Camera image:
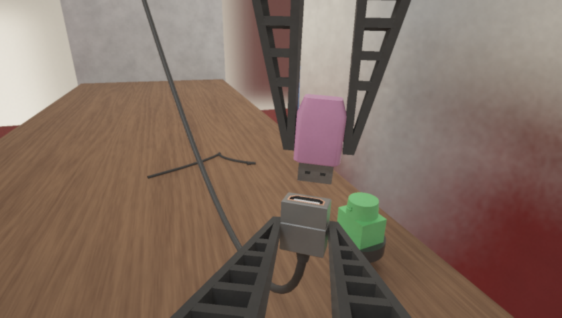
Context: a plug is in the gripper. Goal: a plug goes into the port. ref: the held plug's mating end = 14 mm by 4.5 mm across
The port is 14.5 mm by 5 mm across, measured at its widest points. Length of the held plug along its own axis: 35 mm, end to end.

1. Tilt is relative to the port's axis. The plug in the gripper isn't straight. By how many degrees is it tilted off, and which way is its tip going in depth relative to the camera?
7°, tip away from the camera

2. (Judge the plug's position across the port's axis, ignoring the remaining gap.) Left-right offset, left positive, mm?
-2.8 mm

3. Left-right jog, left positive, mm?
2.8 mm

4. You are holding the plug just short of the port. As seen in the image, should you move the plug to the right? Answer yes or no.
No

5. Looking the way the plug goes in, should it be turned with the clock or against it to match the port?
With it

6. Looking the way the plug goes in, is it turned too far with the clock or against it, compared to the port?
Against it

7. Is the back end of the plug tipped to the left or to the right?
right
